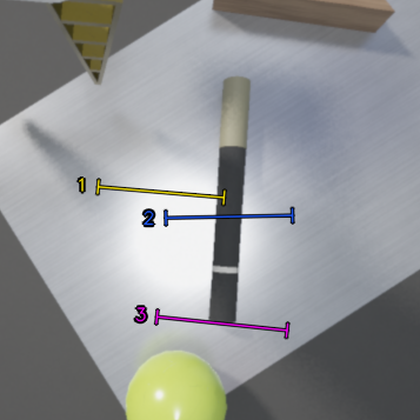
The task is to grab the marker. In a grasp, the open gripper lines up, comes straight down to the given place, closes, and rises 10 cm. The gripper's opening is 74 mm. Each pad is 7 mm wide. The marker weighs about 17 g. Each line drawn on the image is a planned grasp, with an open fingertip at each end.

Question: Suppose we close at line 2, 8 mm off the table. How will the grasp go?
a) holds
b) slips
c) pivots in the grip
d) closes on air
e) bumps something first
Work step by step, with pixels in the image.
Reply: Open fingertips: [165, 217] and [292, 215]
Way in: clear.
The fingers overlap it by 9 mm from their tips.
Width at the pads: 16 mm
Once gripped, the pads press on it head-on.
Weight: about 17 g
Center of mass: [229, 199], 10 mm horizontally from the middle of where it's gripped
The pads can hold that.
Answer: a
